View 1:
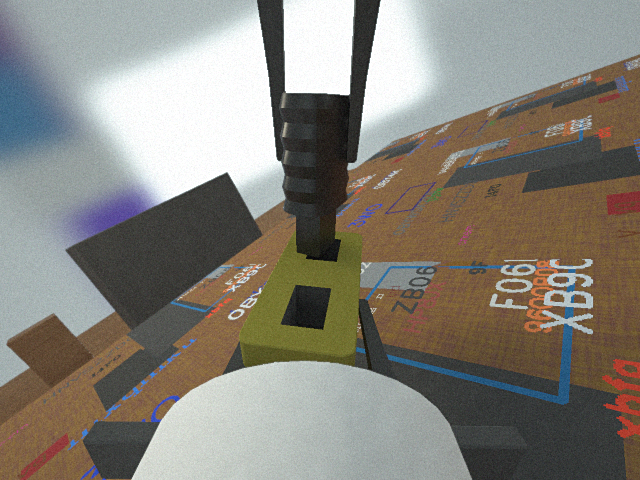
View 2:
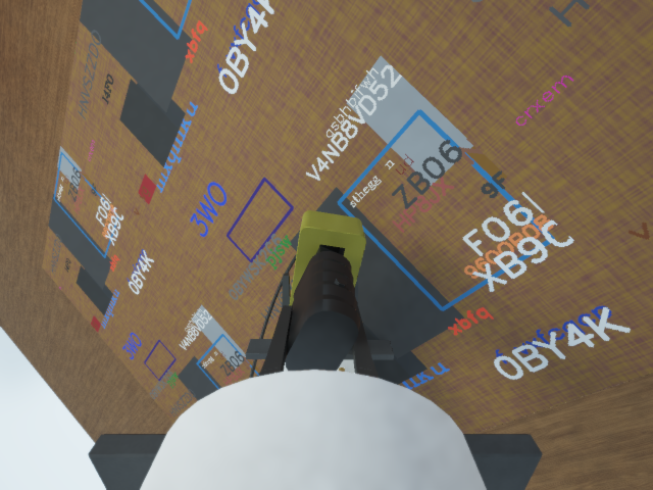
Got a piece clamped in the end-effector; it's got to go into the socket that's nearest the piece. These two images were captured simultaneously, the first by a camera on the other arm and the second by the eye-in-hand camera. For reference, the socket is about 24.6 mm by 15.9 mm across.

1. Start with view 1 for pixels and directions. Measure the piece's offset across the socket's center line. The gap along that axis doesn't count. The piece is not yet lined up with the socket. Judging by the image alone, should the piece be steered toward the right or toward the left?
Toward the right
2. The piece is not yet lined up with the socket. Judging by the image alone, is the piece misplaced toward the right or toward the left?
Toward the left
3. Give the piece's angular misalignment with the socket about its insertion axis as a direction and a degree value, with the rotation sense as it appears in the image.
clockwise 15 deg
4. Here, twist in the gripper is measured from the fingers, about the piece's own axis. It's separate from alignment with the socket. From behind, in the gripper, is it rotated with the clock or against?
with
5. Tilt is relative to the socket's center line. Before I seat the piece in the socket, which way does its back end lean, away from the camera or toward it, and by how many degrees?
Away from the camera, by 3 degrees.
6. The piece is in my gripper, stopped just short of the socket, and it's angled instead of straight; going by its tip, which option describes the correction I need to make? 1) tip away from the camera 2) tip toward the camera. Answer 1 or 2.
1
